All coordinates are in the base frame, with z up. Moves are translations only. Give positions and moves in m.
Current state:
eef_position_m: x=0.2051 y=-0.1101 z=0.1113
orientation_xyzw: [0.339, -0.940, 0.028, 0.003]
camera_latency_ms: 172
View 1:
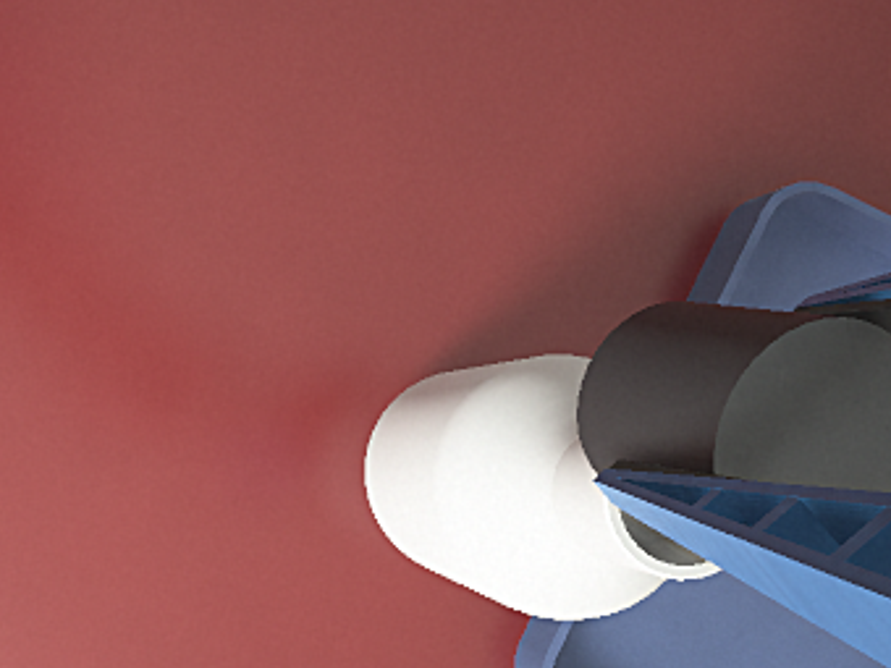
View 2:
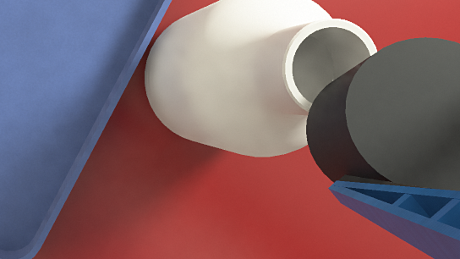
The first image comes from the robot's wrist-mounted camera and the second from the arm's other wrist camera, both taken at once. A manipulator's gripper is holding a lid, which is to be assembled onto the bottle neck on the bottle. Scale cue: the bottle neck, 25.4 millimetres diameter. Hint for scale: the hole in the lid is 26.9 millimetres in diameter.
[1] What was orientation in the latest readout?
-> [0.339, -0.940, 0.028, 0.003]
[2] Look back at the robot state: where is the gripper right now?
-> x=0.2051 y=-0.1101 z=0.1113
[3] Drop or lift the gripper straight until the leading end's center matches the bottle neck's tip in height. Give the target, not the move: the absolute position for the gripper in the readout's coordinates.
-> x=0.2051 y=-0.1101 z=0.1035
